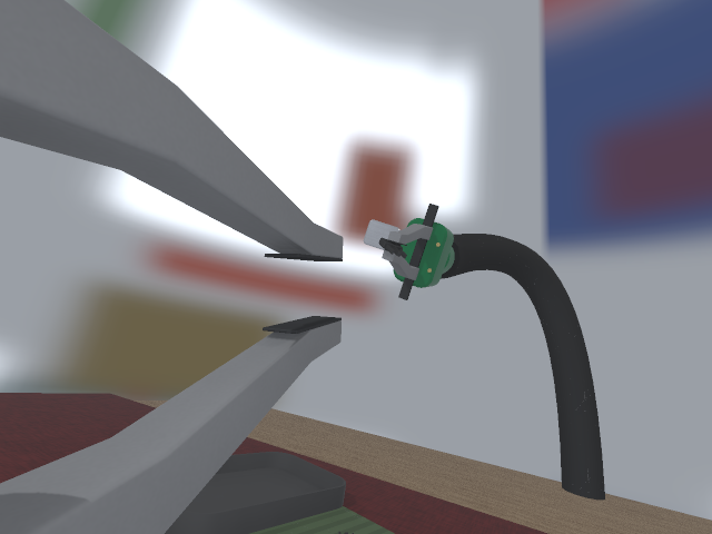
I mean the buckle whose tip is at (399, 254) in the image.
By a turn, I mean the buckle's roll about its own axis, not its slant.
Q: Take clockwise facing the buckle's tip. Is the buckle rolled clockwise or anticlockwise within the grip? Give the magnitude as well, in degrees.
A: clockwise, 2°
